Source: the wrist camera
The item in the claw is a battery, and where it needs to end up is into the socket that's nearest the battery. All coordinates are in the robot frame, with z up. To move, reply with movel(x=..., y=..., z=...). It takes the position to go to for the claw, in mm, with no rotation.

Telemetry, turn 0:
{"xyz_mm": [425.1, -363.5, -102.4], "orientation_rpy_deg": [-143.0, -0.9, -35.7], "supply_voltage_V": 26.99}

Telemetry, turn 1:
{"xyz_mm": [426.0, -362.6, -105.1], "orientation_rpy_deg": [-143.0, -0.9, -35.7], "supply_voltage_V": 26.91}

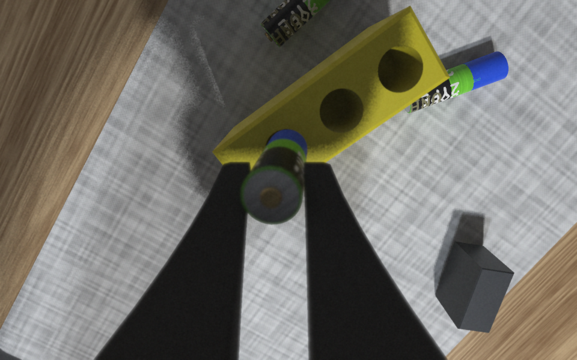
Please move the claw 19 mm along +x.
movel(x=445.0, y=-362.6, z=-105.1)
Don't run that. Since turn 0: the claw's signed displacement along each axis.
[0.9, 0.9, -2.7]
